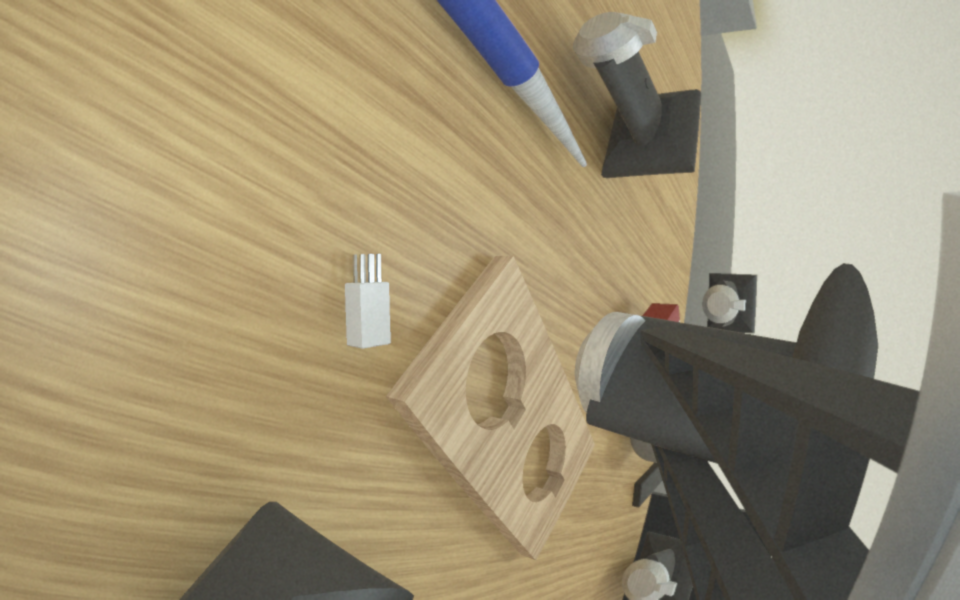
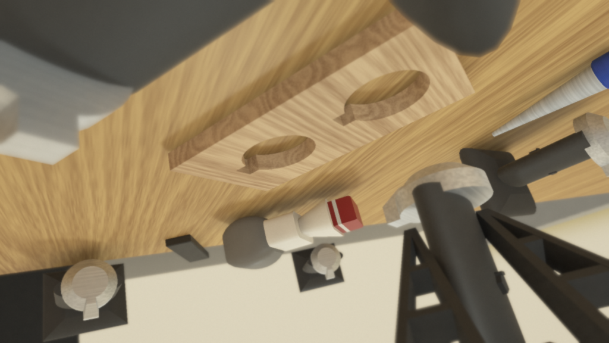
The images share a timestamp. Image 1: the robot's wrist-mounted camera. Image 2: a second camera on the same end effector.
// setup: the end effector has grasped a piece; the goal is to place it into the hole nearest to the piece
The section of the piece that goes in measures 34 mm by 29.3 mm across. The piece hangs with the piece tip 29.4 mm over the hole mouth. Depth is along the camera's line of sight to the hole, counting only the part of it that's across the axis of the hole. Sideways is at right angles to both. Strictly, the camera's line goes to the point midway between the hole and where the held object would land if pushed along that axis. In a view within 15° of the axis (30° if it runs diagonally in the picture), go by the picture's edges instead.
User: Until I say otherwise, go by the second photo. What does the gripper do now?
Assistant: Tilt the piece's back end 7° away from the camera, pivoting on its tip. Turn it 4° clockwise, as seen from its back end. Move the piece 5.7 mm left and 8.1 mm toward the camera. Then push it straight in.

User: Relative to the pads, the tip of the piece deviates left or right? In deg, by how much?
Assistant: 2° right
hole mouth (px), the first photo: [498, 381]
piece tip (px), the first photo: [593, 361]
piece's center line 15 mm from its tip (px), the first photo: [641, 373]
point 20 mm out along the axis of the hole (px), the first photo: [554, 391]
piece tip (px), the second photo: [434, 175]
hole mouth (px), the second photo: [386, 97]
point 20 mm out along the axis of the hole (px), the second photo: [405, 149]
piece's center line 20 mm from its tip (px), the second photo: [454, 232]
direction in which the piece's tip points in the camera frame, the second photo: [-0.16, -0.88, 0.45]
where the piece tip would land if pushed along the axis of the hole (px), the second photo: [405, 101]
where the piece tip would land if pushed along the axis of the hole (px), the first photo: [507, 350]

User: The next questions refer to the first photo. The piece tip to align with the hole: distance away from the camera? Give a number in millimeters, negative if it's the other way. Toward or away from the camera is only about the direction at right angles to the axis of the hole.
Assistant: -2.3

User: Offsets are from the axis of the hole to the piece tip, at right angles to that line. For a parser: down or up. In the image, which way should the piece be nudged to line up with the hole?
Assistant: down
